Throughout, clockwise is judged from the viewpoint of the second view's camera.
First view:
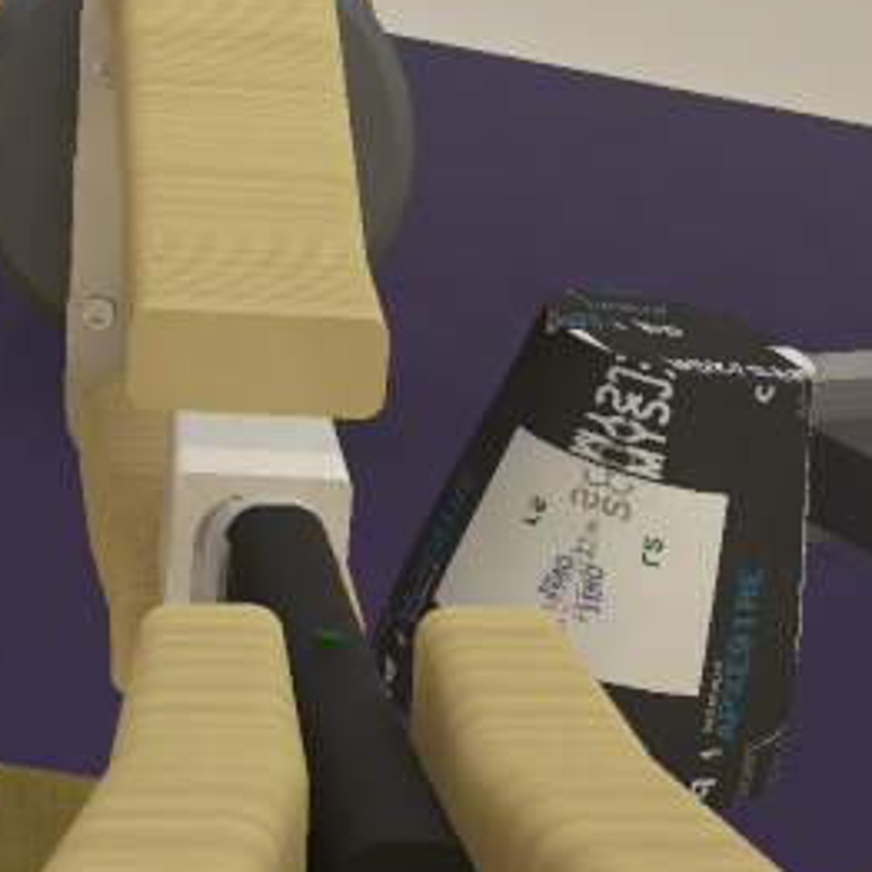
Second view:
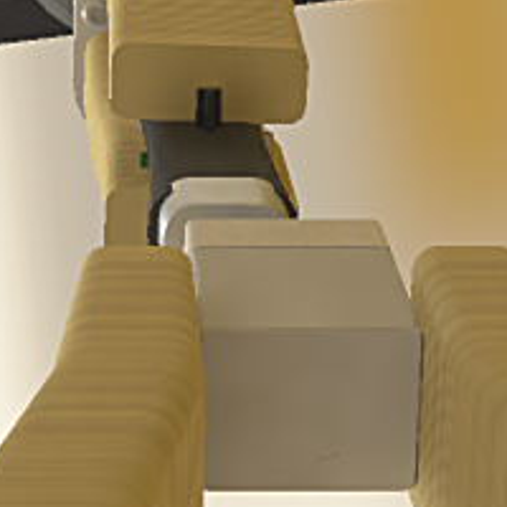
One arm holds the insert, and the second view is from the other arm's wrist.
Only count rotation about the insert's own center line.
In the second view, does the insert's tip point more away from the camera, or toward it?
Toward
